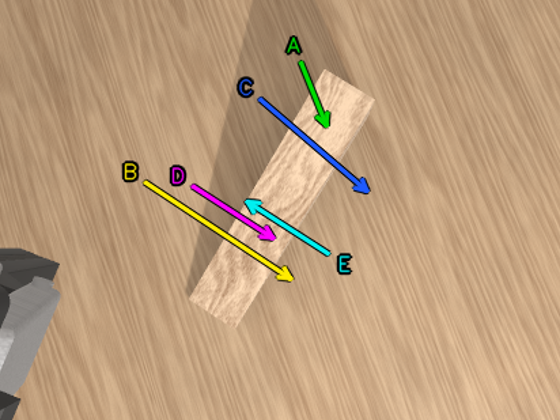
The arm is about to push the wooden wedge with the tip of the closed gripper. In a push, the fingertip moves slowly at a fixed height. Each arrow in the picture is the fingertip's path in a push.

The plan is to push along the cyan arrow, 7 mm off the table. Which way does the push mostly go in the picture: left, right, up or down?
left

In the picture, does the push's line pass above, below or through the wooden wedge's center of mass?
Below it

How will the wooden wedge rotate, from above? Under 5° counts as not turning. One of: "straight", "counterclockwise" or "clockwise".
clockwise
